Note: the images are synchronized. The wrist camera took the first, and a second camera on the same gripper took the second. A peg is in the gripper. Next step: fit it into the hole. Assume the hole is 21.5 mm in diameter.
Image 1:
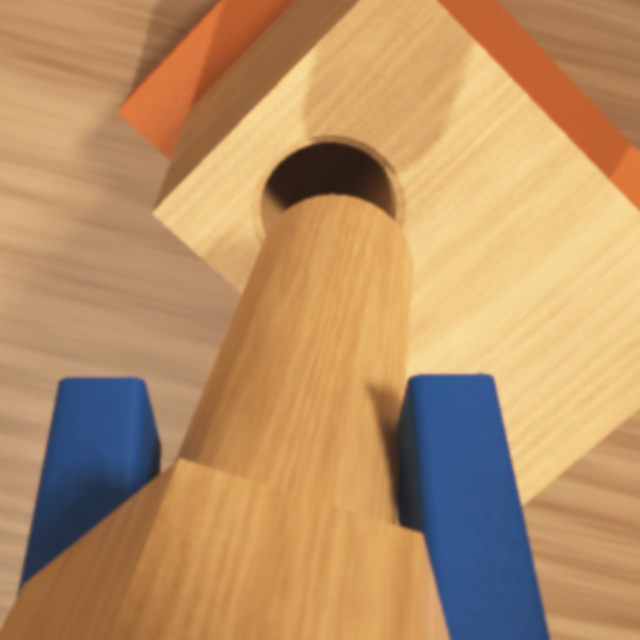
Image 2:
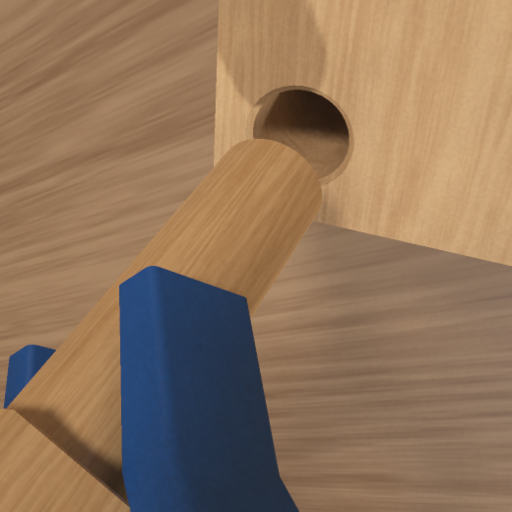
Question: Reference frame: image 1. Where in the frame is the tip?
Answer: [335, 267]
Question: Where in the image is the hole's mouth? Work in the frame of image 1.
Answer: [328, 211]
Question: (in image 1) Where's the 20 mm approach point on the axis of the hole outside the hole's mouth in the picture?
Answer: [335, 252]
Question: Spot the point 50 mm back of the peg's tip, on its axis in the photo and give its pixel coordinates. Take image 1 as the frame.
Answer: [287, 476]
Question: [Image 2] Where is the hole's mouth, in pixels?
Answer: [297, 139]
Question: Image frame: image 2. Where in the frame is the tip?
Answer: [269, 185]
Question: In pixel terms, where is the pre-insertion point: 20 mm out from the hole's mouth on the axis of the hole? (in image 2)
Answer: [265, 176]
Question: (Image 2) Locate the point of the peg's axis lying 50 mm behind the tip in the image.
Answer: [136, 364]
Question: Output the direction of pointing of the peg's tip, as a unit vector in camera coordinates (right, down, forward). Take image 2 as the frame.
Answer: [0.54, -0.58, 0.61]
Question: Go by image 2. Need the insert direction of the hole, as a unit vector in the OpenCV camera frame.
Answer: [0.50, -0.47, 0.73]
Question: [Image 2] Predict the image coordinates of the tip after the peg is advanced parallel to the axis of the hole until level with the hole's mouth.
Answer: [302, 145]
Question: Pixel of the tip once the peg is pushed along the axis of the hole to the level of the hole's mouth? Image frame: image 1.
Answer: [328, 221]
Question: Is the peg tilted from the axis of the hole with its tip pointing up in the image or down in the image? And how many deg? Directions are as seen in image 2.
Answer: up, 9 degrees
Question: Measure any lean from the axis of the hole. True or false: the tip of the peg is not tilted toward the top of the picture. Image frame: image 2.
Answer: False
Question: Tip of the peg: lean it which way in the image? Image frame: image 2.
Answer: Left
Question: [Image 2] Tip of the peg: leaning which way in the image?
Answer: Right
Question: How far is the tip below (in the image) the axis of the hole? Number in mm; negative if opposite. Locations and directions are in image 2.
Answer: 1.2
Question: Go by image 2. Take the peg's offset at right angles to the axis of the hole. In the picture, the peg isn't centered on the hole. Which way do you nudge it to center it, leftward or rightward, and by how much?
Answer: Leftward, 1.2 mm
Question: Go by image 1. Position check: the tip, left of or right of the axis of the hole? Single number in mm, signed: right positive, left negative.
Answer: -0.3
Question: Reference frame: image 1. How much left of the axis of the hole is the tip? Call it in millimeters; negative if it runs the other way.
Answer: 0.3
